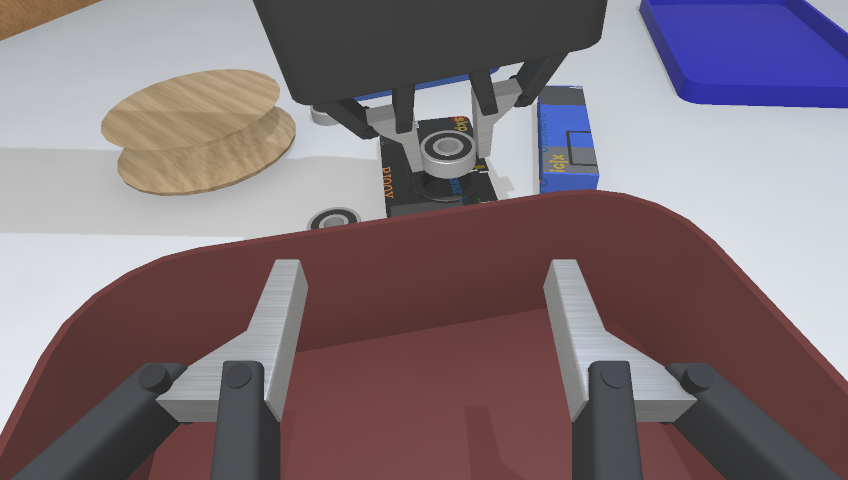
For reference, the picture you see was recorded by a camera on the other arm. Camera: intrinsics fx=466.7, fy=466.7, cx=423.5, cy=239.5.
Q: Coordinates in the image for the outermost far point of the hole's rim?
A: (446, 164)

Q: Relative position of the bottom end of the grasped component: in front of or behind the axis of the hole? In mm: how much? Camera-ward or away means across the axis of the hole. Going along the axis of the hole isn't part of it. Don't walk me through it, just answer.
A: 6 mm in front

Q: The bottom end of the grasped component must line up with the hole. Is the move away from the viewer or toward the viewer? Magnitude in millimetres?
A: 6 mm away

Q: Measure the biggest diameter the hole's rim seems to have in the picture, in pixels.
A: 52

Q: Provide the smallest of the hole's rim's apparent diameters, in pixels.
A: 31

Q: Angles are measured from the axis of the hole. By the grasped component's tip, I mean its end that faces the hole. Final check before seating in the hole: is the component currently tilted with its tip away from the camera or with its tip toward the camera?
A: It is tilted with its tip 4° away from the camera.

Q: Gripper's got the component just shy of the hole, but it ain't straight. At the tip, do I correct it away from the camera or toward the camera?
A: Toward

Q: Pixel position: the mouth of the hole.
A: (447, 179)

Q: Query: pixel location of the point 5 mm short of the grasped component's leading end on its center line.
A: (448, 152)

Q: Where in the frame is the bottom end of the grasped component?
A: (448, 161)

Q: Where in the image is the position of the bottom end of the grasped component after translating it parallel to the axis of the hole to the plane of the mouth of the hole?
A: (449, 185)

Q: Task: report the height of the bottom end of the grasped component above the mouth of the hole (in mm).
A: 15

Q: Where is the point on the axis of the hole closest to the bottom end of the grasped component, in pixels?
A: (446, 154)

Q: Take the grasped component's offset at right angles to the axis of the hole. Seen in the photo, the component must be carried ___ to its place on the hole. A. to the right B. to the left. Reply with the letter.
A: B

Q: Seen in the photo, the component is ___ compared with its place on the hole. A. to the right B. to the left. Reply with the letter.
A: A

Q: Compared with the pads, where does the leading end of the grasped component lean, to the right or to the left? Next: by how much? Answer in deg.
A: 5° left
